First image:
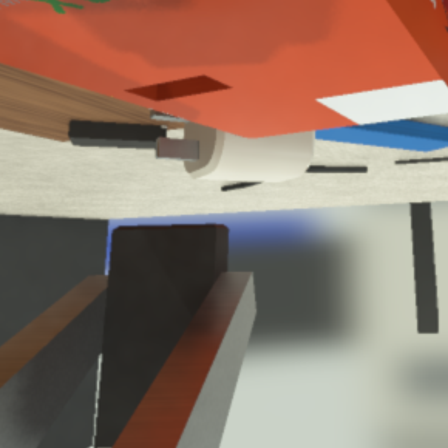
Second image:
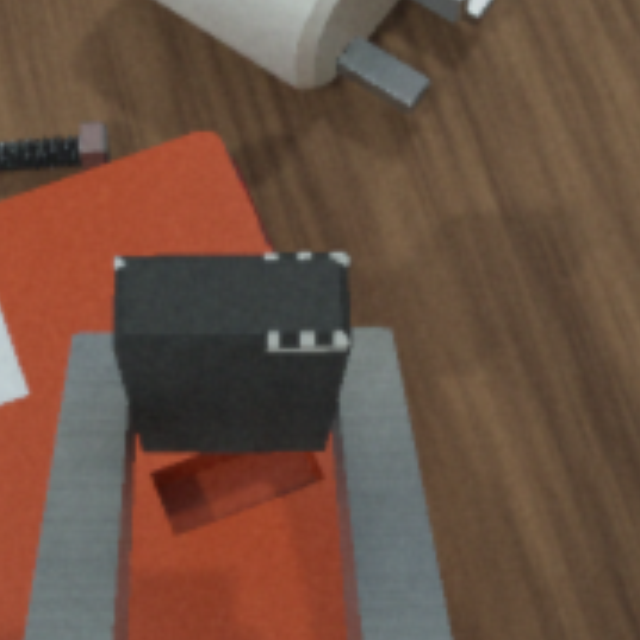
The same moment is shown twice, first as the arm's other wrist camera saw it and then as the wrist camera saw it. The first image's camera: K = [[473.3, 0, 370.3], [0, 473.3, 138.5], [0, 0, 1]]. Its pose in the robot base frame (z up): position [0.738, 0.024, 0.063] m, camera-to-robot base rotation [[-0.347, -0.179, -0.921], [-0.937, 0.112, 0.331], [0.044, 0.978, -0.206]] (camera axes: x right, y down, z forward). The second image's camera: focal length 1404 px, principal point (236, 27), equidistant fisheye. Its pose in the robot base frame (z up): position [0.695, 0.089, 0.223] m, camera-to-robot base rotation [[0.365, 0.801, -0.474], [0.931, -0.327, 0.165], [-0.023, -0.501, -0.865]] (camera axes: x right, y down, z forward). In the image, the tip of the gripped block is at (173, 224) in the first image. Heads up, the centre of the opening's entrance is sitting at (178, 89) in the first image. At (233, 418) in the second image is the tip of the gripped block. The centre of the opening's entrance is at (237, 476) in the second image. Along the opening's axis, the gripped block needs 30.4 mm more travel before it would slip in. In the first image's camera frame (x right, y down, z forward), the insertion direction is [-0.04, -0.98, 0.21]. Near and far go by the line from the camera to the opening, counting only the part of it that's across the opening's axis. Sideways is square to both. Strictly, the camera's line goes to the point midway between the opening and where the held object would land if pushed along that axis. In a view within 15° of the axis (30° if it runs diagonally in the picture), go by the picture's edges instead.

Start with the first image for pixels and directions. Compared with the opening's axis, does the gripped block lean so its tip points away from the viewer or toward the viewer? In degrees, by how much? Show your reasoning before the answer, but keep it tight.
If it were straight, the gripped block would be seen about 88° from end-on
It's seen about 88° from end-on
Its back end leans 88 - 88 = 0°
So: 0°

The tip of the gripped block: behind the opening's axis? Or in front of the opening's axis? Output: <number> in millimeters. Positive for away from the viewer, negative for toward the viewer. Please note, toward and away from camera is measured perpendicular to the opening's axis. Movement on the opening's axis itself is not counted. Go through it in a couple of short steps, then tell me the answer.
Tip at (173, 224), opening at (178, 89)
Gap along the axis ≈ 30.4 mm
Pushed straight in, it lands at (178, 90)
Its miss has a component of 1.3 px away from the viewer
Scale that way ≈ 1.32 px/mm
Offset = 1.3 / 1.32 = 1.0 mm
So: +1.0

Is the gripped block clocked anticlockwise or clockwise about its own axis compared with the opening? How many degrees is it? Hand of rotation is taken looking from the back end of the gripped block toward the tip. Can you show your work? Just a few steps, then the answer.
Across its tip, its midline runs from (127, 225) to (218, 223)
Matched to the opening, that would run from (138, 226) to (210, 223)
So it's rolled about 20° clockwise
So: 20° clockwise

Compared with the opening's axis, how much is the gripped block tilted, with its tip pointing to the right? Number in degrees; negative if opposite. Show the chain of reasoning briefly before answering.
Tip at (173, 224)
20 mm back along its center line: (167, 322)
If it were straight, that would be at (169, 322)
The difference has a component of 1.7 px to the left
At about 5.26 px/mm, that's 1.7 / 5.26 = 0.3 mm
Its back end leans asin(0.3 / 20) = 1° that way, so its tip points to the right
So: +1
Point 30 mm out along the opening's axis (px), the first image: (173, 222)
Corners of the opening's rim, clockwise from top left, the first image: (122, 90), (204, 74), (233, 88), (156, 101)
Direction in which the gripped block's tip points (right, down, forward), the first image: [-0.02, -0.98, 0.20]
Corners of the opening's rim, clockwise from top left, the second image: (149, 472), (298, 416), (325, 479), (174, 537)
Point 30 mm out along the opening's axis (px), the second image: (231, 426)
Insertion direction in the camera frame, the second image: [0.02, 0.50, 0.86]
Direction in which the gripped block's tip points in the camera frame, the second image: [0.00, 0.51, 0.86]
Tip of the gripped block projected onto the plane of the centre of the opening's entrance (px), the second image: (239, 470)

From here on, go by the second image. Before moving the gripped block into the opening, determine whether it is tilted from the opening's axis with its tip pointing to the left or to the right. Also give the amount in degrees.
1° left

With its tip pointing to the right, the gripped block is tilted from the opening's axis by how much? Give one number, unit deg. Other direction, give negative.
-1
